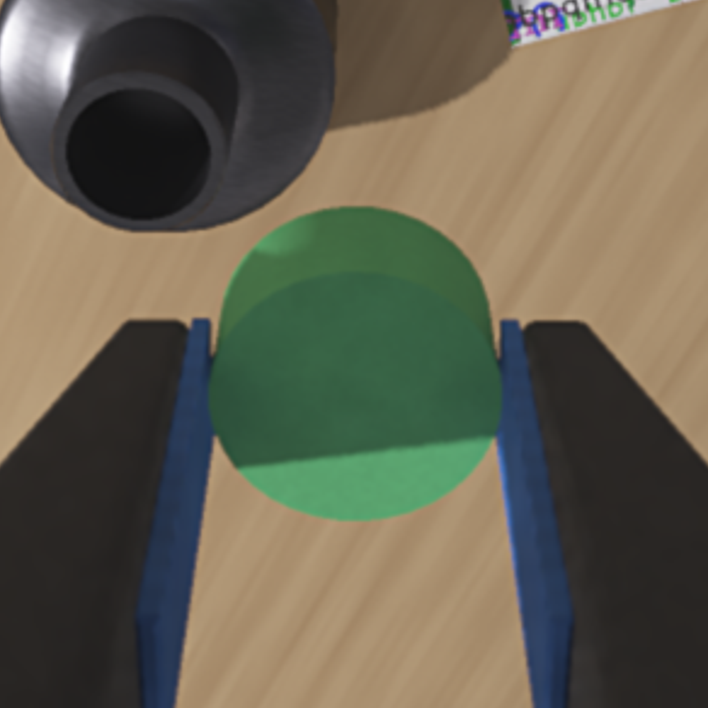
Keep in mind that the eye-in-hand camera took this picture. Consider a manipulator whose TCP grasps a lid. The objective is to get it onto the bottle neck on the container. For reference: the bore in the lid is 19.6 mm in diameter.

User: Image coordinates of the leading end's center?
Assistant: (355, 325)
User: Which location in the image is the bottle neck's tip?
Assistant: (138, 155)
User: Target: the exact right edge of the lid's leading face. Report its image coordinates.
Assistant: (488, 344)
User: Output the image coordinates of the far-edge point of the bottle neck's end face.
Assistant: (128, 233)
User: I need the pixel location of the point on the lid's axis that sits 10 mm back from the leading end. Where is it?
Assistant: (355, 389)
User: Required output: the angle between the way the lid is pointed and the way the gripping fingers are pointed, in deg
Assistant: 0
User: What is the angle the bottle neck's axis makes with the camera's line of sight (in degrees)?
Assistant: 26
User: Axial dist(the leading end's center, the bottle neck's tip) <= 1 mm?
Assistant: No
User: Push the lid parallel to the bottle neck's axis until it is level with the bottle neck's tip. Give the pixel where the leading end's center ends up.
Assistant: (356, 169)
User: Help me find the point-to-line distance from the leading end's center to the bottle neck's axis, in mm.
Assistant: 23.2
